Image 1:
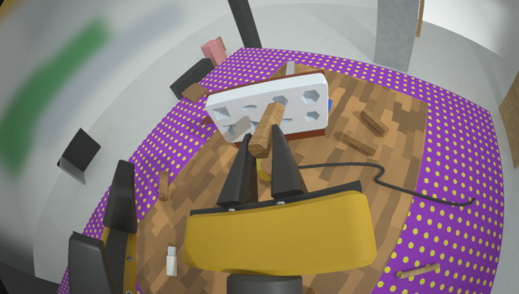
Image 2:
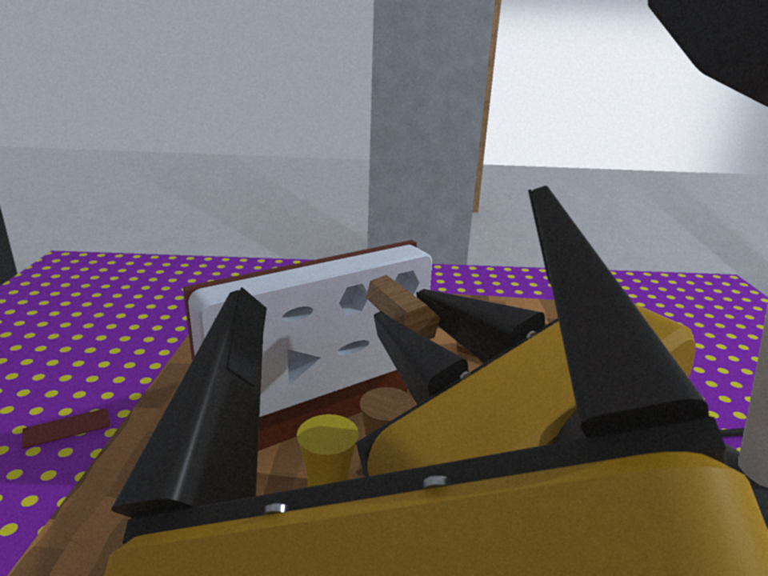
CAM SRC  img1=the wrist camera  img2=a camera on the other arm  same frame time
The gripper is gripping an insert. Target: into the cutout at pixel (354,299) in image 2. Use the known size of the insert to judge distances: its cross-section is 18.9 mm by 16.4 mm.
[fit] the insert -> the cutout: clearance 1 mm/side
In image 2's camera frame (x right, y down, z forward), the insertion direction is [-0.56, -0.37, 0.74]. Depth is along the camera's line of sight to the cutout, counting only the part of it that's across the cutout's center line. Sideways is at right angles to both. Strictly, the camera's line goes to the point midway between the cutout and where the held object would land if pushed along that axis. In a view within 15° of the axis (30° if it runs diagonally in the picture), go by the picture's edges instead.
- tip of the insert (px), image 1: x=276, y=109
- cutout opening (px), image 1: x=279, y=102
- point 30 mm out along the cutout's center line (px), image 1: x=281, y=120
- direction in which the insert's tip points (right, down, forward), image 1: [0.29, -0.71, 0.64]
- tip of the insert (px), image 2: x=382, y=291
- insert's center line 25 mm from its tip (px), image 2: x=397, y=305
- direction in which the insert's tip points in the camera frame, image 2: [-0.31, -0.26, 0.91]
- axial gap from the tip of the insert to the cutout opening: 31 mm
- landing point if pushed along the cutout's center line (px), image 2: x=352, y=271
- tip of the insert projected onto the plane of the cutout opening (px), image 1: x=274, y=90

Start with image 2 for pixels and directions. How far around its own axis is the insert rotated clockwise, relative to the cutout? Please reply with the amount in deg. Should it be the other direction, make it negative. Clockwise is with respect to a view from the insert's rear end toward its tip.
-13

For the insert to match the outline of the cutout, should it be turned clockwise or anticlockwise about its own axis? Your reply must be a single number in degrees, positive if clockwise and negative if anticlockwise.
13

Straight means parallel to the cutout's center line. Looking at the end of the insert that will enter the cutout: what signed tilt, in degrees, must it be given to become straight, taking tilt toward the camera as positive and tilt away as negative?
18°

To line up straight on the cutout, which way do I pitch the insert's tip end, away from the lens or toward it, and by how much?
Toward the lens, 18°

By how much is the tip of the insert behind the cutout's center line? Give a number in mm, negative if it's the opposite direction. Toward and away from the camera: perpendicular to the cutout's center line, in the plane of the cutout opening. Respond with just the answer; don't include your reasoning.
-13

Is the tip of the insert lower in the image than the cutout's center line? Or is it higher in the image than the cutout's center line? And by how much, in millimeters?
13 mm higher

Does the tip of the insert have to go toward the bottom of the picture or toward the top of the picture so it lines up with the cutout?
down

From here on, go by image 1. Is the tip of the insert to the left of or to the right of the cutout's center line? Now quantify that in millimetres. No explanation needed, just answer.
4 mm left

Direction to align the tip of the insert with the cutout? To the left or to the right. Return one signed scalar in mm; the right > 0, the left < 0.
4
